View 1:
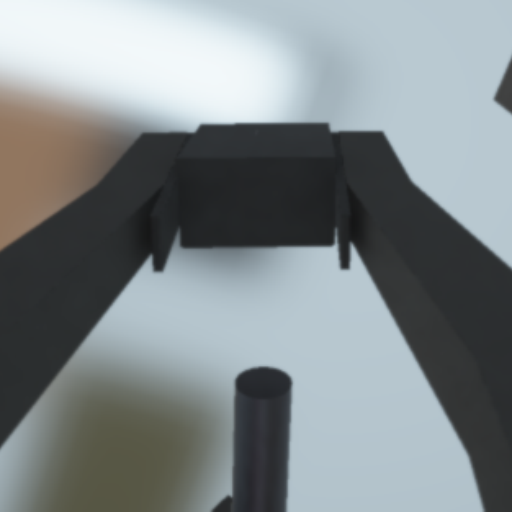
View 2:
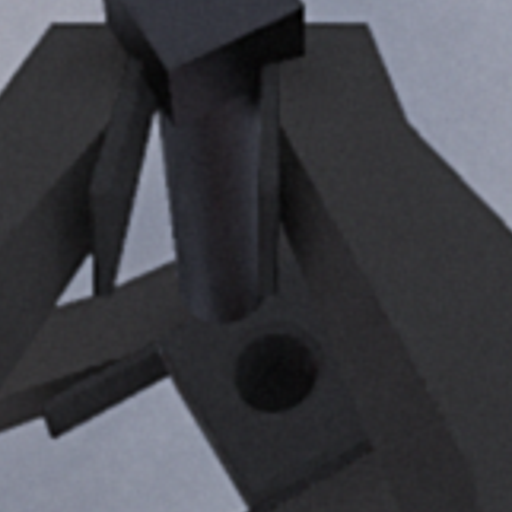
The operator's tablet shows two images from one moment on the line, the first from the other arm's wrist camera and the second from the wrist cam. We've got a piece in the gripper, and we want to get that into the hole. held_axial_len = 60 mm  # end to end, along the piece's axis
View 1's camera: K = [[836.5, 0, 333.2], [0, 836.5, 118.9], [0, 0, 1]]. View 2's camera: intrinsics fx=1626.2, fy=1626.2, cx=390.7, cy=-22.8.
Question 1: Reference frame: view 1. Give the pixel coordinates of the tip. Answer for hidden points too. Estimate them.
(263, 382)
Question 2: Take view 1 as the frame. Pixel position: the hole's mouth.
(261, 228)
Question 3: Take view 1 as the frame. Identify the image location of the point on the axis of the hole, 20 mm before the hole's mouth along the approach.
(262, 330)
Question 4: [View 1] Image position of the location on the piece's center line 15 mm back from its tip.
(261, 451)
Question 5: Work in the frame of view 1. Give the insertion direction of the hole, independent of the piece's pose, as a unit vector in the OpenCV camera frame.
[0.00, -0.99, -0.17]
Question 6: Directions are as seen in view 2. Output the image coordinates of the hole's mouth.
(274, 368)
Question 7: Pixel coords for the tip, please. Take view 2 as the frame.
(223, 282)
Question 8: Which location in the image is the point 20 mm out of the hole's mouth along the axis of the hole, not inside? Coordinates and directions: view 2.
(255, 303)
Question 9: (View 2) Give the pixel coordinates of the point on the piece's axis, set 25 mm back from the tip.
(215, 175)
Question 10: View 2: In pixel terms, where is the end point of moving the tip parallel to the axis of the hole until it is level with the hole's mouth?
(254, 380)
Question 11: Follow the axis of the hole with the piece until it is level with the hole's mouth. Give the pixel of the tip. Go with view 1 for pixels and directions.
(261, 233)
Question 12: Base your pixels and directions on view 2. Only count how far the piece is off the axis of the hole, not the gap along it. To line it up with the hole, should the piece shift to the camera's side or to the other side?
the other side
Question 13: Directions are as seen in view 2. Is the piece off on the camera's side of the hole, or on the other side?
the camera's side
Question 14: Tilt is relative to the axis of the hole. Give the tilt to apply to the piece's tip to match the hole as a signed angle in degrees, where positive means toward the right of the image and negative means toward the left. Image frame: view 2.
+6°
